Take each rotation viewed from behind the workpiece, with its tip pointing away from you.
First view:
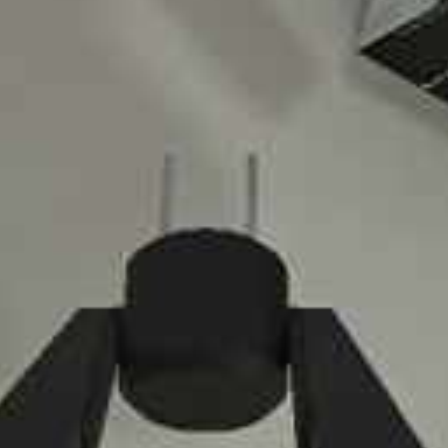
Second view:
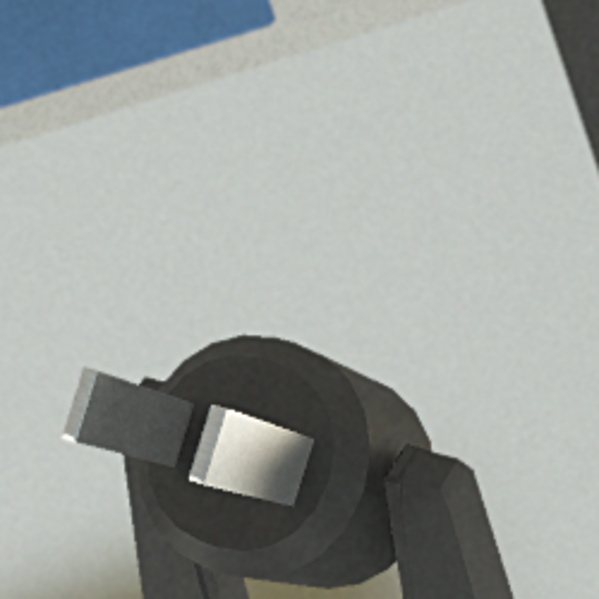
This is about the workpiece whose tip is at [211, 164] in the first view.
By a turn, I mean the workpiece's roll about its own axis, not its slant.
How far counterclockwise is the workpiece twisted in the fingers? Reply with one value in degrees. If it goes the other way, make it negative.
+1
